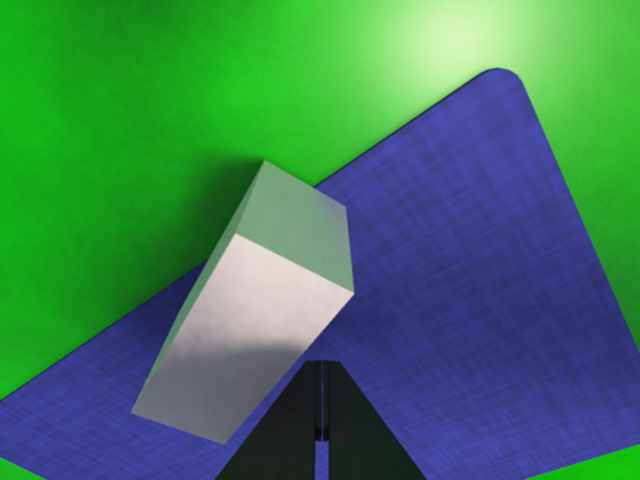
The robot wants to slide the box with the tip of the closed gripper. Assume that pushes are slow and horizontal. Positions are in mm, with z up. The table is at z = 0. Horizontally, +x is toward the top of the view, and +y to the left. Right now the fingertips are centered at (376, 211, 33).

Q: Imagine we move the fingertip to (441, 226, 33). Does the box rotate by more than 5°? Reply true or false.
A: true

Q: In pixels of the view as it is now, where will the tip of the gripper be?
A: (270, 203)

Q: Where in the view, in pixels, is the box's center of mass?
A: (244, 303)

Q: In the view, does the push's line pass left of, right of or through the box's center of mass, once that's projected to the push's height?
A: Right of it
